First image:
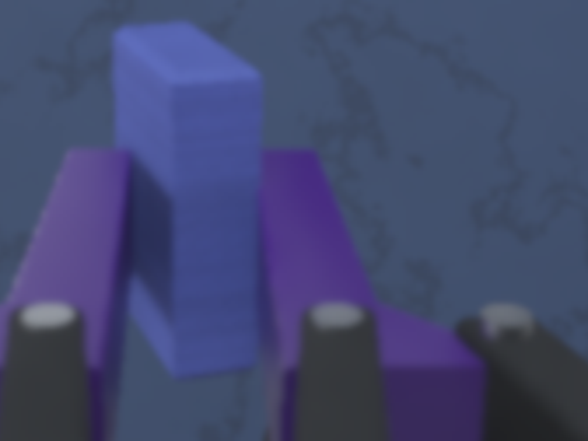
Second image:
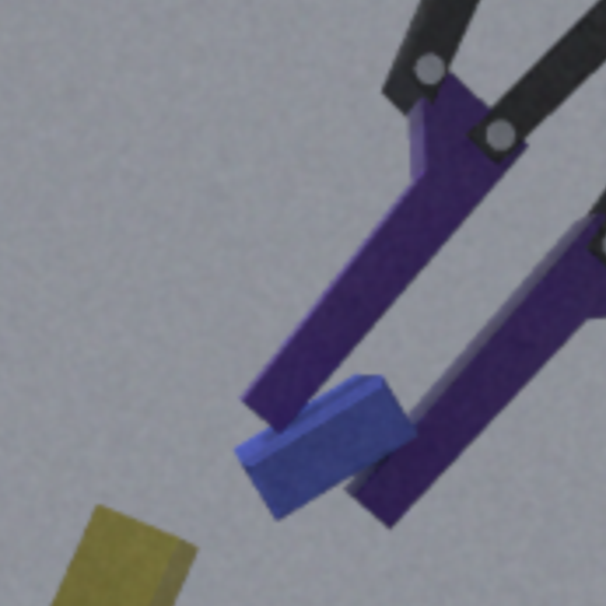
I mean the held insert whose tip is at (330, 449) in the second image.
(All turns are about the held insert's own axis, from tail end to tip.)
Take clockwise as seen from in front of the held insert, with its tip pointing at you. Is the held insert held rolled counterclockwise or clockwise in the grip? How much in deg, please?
18° clockwise
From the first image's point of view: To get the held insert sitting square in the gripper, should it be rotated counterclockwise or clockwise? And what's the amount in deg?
18° clockwise
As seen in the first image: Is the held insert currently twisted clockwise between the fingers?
No
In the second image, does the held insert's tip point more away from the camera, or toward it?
Toward
